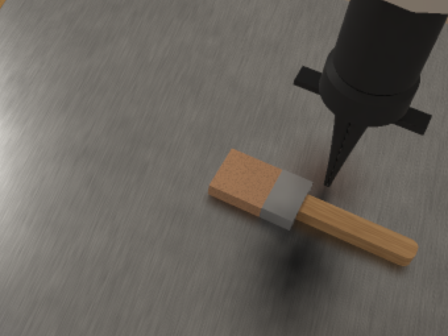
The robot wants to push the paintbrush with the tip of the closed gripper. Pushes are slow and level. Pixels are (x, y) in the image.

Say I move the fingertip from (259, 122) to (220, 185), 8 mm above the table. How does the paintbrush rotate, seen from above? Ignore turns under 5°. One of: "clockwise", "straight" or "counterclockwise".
counterclockwise
